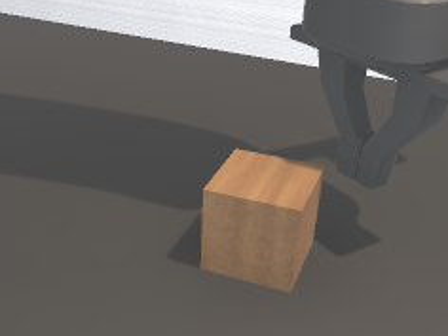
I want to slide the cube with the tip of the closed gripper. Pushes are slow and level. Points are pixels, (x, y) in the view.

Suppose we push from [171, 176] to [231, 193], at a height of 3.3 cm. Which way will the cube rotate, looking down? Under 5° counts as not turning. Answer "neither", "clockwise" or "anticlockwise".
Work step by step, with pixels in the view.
In the view, it goes mostly right.
The center of mass is at [261, 217]. Projected to the push's height, it's at [264, 187].
The push's line passes below the center of mass.
Pushing right, below the center of mass, turns it counterclockwise.
Answer: anticlockwise
